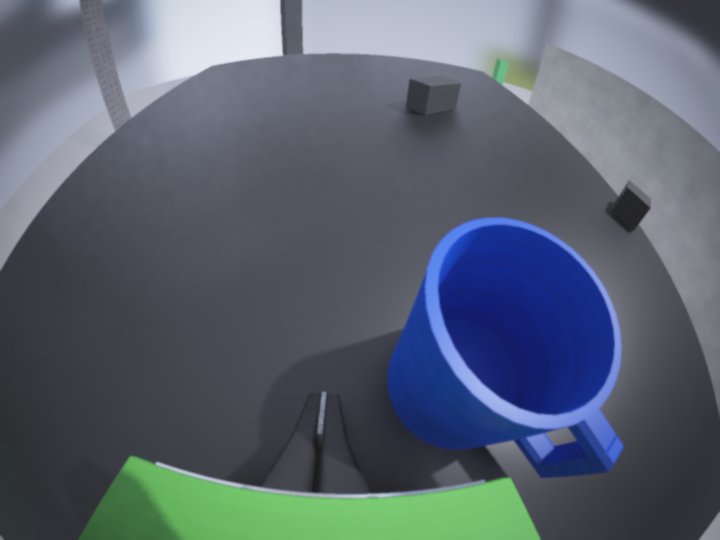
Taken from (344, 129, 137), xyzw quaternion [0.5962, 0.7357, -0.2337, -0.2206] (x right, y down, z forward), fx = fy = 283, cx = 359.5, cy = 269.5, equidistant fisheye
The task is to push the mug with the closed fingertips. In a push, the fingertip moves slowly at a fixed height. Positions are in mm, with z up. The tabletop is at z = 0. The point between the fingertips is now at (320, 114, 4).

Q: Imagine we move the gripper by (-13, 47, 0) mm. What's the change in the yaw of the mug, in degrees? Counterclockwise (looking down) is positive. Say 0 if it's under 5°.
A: 0

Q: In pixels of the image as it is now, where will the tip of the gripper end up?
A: (427, 391)

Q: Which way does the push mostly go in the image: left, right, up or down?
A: right

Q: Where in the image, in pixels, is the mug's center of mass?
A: (492, 368)

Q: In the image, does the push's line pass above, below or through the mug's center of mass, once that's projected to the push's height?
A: Through it
